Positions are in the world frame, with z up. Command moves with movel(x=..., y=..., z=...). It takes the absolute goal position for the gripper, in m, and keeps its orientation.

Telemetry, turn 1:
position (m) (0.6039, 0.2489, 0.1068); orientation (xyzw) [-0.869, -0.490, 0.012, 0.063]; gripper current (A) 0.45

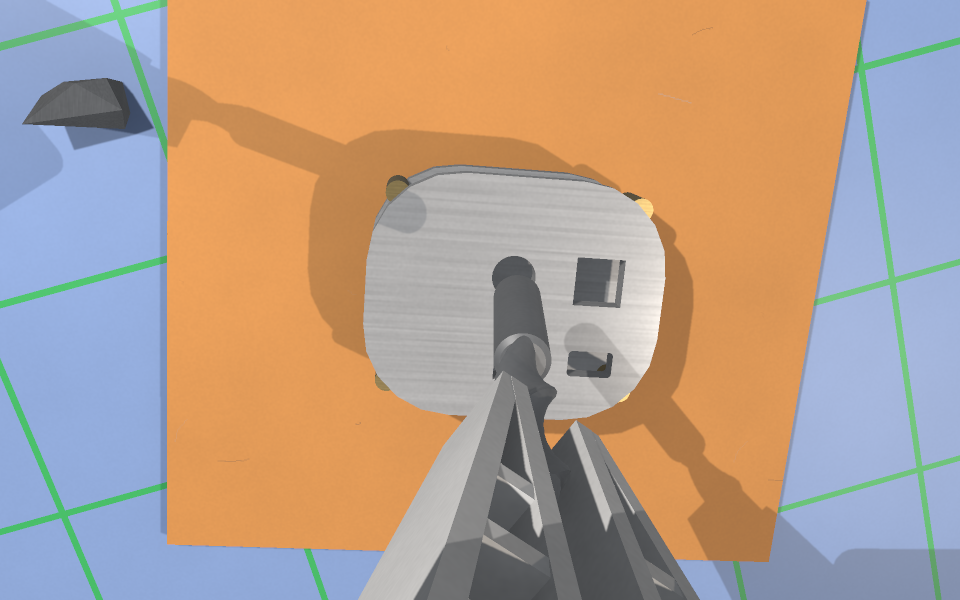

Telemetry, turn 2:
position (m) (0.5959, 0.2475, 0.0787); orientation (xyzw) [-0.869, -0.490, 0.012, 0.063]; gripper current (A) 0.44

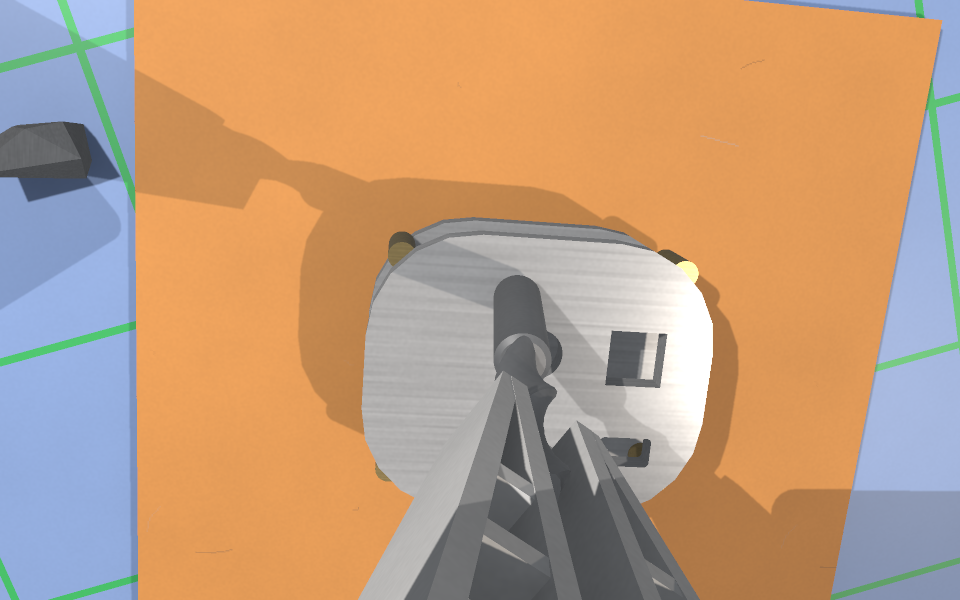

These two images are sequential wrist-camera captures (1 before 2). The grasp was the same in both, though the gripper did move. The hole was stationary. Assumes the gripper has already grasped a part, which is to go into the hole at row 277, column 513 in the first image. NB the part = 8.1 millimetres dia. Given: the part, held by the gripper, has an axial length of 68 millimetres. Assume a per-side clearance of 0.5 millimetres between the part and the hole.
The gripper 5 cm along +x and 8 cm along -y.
movel(x=0.6459, y=0.1675, z=0.0787)
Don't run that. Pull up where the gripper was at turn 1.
(0.6039, 0.2489, 0.1068)
